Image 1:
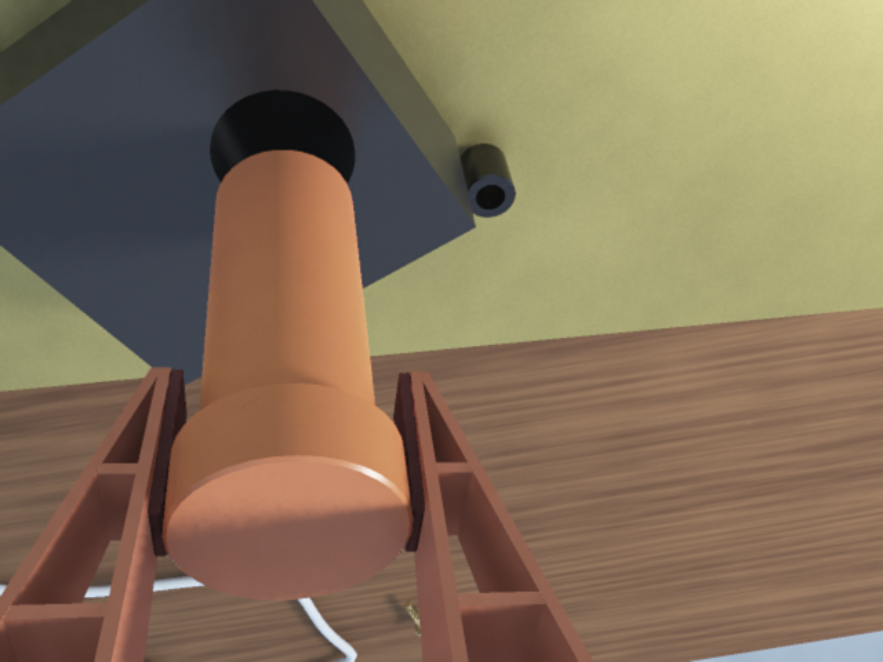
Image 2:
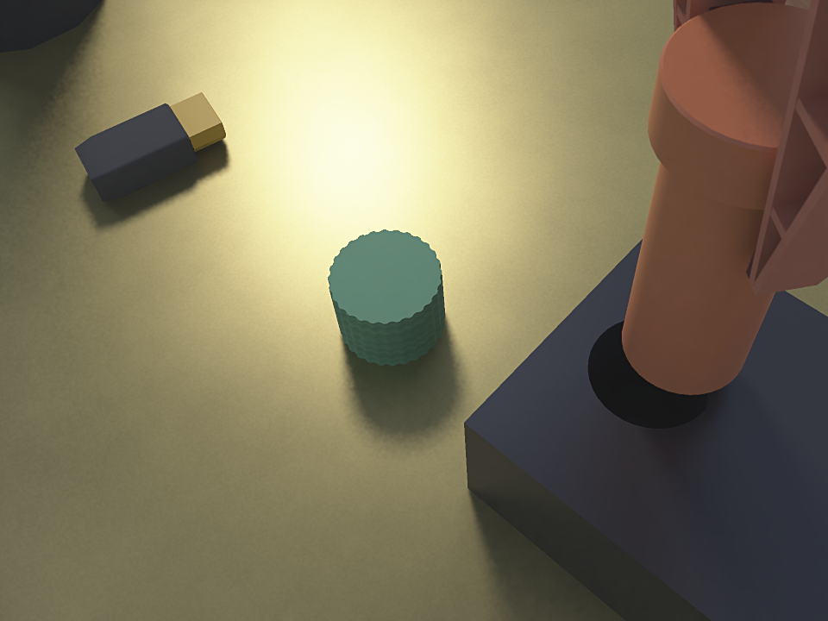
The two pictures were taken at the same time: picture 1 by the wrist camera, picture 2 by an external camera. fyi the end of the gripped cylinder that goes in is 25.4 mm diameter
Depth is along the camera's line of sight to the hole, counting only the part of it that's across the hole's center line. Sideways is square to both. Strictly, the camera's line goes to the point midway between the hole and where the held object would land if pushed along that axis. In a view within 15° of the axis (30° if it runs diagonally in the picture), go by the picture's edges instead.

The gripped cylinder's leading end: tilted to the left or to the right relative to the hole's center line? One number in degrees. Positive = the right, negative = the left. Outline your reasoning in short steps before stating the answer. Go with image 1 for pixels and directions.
Leading end at [285, 202]
50 mm back along its center line: [288, 395]
If it were straight, that would be at [277, 392]
The difference has a component of 11.3 px to the right
At about 6.81 px/mm, that's 11.3 / 6.81 = 1.7 mm
Its back end leans asin(1.7 / 50) = 2° that way, so its leading end points to the left
Answer: -2
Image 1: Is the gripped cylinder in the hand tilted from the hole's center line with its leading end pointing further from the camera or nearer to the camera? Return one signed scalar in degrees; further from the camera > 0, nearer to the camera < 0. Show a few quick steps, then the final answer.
If it were straight, the gripped cylinder would be seen about 34° from end-on
It's seen about 35° from end-on
Its back end leans 35 - 34 = 1° further from the camera, so its leading end points nearer to the camera
Answer: -1
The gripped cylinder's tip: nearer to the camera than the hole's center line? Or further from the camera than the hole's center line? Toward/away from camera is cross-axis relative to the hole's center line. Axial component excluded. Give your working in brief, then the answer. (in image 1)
Image 1: leading end at [285, 202], hole at [283, 155]
Image 2: leading end at [681, 346], hole at [652, 370]
Let g be the gap along the axis, d the offset away from image 1's camera, and s the offset to the right in image 1
s ≈ 0.7 mm
In image 1 it looks 8.6 mm out along the axis: 0.52 g + 0.86 d = 8.6
In image 2 it looks 4.4 mm across the axis (right is positive): 0.87 d - 0.49 s = 4.4
Solving: g = 7.5 mm, d = 5.5 mm
Answer: Further
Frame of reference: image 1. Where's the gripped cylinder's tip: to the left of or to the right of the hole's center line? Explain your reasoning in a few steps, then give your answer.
Leading end at [285, 202], hole at [283, 155]
Gap along the axis ≈ 7.7 mm
Pushed straight in, it lands at [285, 180]
Its miss has a component of 3.5 px to the right
Scale that way ≈ 5.23 px/mm
Offset = 3.5 / 5.23 = 0.7 mm
Answer: Right
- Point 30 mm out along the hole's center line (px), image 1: [279, 250]
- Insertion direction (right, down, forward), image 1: [-0.11, -0.67, 0.73]
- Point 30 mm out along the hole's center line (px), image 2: [674, 294]
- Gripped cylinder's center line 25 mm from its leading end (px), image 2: [704, 276]
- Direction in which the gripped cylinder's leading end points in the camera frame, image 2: [0.06, 0.57, 0.82]
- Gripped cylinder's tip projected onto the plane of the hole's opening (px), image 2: [675, 364]
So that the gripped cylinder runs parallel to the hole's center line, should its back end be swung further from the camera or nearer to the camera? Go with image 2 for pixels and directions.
Nearer
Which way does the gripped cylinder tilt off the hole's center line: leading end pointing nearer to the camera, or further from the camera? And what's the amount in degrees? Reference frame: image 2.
2° nearer
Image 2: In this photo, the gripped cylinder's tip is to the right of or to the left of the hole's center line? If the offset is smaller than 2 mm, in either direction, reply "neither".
Right
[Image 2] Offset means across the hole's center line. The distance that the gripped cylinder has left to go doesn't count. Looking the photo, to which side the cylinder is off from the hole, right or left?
Right
